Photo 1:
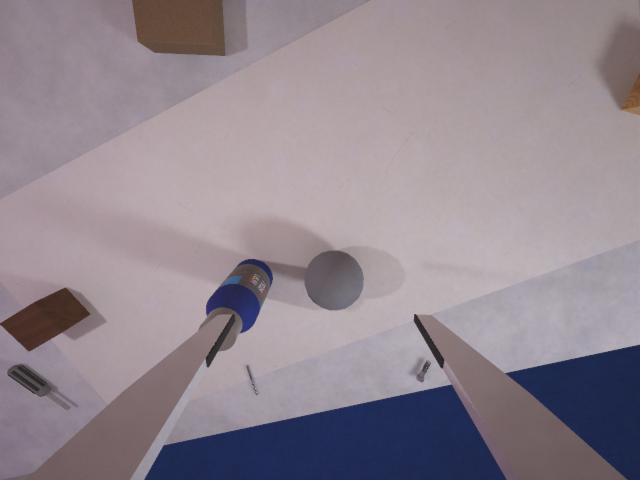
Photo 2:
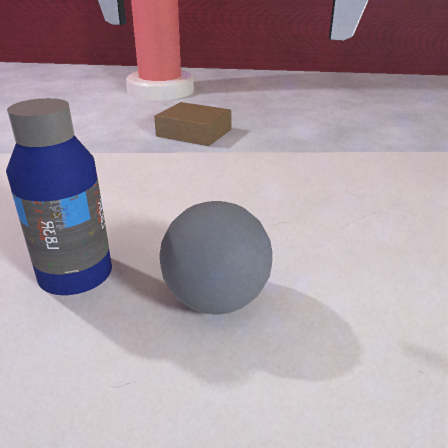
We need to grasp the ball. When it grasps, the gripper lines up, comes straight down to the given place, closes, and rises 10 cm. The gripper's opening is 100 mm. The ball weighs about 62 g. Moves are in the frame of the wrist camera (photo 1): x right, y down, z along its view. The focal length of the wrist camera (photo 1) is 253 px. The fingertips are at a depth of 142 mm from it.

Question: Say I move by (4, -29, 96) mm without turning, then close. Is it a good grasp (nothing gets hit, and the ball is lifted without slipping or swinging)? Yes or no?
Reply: No

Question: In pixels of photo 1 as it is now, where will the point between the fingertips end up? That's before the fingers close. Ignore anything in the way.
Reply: (326, 254)

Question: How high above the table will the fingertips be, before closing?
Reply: 33 mm

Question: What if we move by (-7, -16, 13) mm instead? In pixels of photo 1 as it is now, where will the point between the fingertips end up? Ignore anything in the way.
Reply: (311, 283)

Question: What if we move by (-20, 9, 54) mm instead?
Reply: (297, 307)

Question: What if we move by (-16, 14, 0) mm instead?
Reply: (295, 342)

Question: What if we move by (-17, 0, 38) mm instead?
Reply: (299, 300)

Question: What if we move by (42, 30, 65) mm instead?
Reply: (374, 329)

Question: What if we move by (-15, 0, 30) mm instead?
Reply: (301, 303)

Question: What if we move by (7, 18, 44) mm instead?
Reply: (332, 323)

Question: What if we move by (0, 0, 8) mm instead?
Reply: (323, 313)
